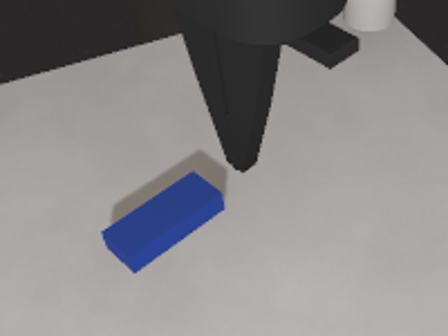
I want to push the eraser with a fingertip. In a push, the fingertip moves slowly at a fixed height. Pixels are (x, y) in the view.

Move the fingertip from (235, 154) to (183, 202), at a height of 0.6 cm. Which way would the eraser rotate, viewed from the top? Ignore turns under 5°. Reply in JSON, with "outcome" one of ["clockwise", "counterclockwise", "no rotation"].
{"outcome": "no rotation"}
